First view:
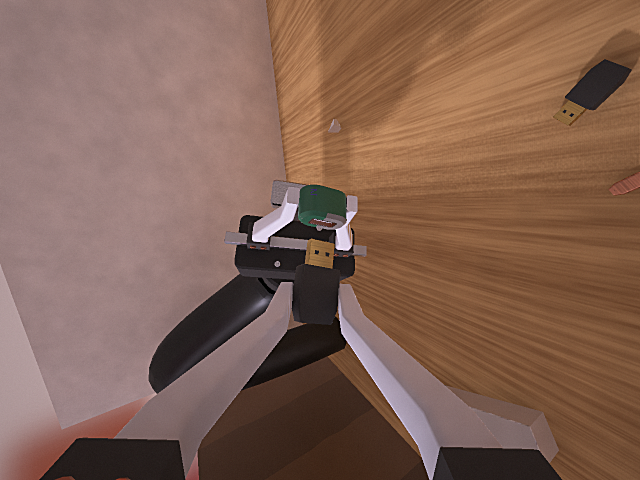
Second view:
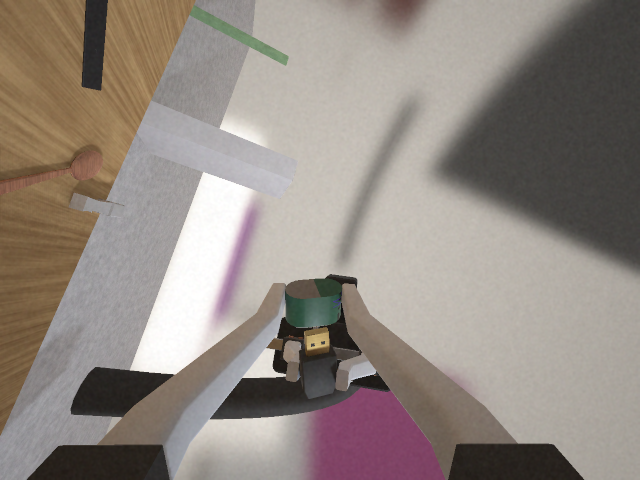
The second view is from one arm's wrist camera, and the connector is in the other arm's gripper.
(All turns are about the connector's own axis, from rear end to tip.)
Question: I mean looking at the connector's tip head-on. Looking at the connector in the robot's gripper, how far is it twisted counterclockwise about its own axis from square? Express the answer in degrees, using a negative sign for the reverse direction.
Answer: 25

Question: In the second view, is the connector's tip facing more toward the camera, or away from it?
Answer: Toward

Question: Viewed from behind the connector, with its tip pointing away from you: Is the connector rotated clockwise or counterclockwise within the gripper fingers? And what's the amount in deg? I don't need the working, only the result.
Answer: Clockwise, 25°

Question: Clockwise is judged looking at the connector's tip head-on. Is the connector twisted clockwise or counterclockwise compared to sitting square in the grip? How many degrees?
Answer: Counterclockwise, 25°
